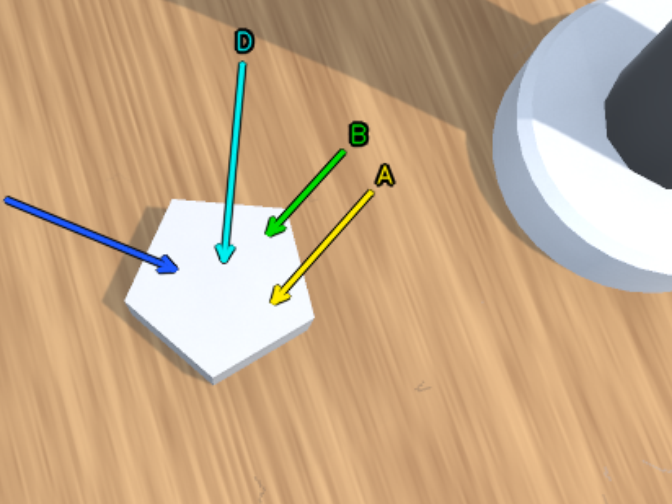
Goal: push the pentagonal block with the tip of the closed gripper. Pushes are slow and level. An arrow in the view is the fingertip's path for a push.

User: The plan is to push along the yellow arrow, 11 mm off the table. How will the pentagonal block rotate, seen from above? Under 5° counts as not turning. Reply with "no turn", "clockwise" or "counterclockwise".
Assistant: clockwise
